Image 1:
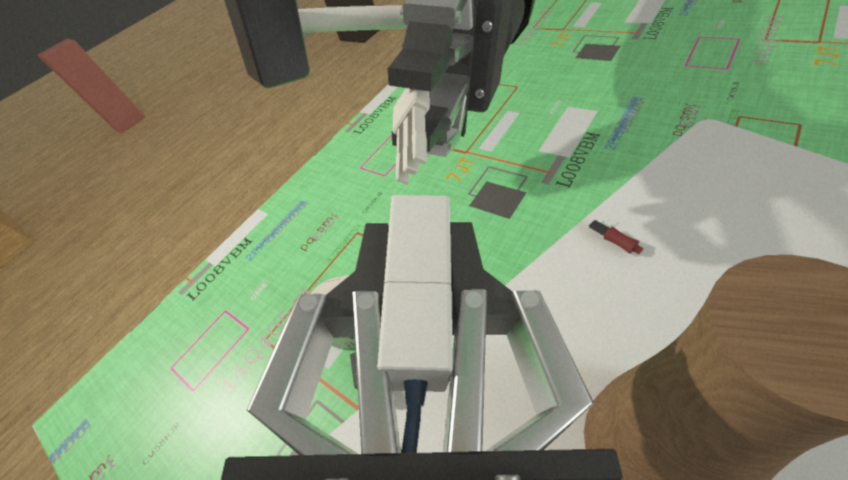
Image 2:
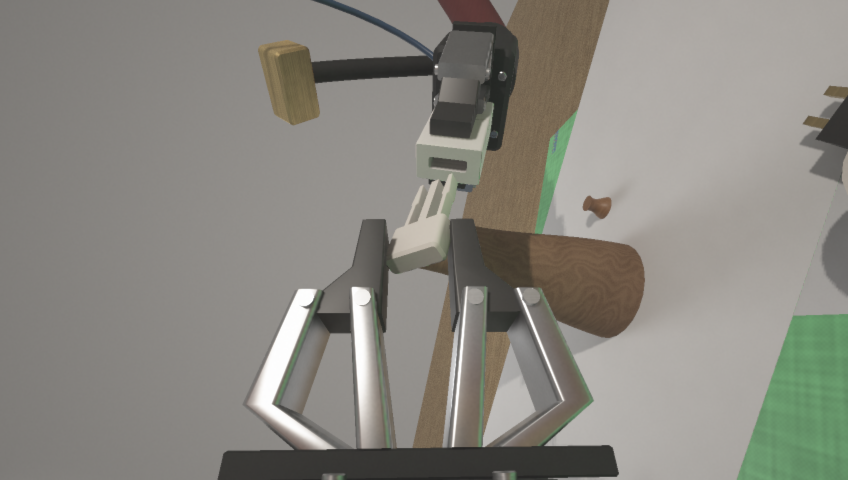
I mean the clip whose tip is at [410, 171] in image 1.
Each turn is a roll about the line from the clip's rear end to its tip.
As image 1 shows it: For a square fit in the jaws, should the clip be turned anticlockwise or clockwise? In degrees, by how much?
Anticlockwise, 30°

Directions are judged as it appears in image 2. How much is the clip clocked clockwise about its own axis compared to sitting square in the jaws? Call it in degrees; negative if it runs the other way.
-30

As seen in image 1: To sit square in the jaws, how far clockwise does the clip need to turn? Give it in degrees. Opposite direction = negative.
-30

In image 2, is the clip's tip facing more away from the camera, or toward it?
Away
